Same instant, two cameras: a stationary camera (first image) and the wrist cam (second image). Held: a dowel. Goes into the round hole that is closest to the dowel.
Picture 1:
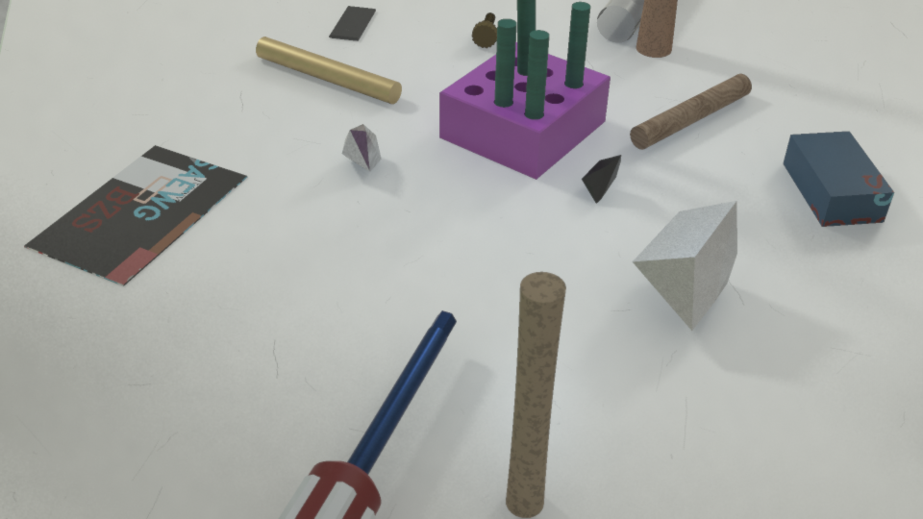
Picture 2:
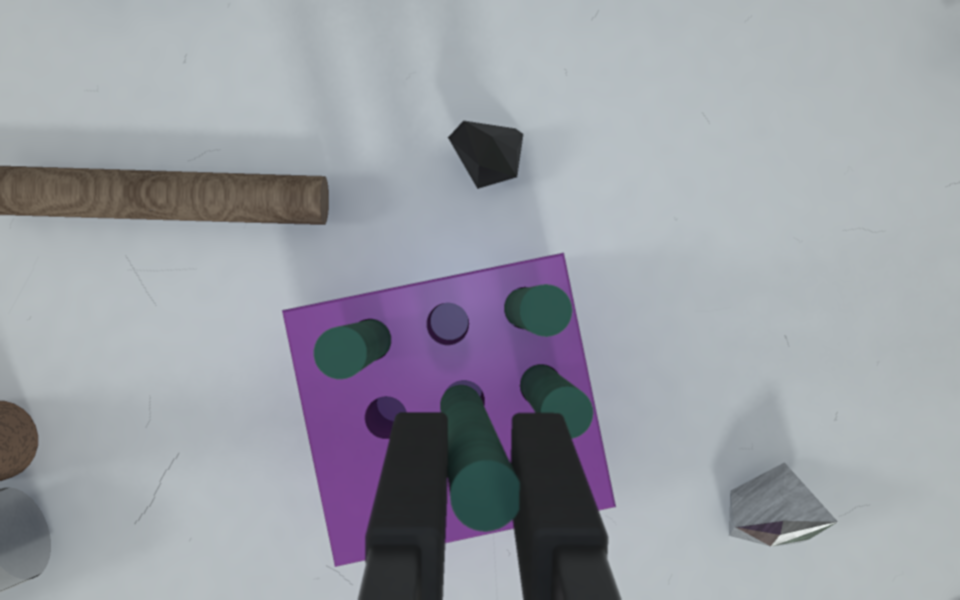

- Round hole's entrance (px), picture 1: [524, 86]
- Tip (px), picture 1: [526, 71]
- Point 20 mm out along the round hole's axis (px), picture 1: [526, 49]
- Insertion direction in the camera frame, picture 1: [-0.01, 0.76, 0.65]
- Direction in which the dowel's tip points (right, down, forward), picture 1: [0.04, 0.75, 0.66]
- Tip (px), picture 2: [460, 405]
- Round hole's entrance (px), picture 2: [463, 401]
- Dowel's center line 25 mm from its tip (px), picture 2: [467, 429]
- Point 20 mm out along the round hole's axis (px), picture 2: [464, 415]
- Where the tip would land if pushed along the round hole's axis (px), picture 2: [460, 400]
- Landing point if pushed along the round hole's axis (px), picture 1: [525, 86]

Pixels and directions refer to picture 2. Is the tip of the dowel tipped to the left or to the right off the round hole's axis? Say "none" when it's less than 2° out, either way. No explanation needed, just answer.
Left

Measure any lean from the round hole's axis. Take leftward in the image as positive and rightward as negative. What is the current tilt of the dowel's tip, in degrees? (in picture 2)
2.7°

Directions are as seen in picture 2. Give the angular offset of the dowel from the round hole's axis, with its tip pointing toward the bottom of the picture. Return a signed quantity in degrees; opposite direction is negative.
-1.6

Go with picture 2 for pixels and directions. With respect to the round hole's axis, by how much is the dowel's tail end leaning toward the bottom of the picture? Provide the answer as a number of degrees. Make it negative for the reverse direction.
1.6

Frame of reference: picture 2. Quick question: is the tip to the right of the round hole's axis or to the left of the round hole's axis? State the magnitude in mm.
Left, 1 mm

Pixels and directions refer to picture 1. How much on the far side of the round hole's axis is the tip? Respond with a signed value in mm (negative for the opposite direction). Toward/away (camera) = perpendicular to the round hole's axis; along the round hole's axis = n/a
0
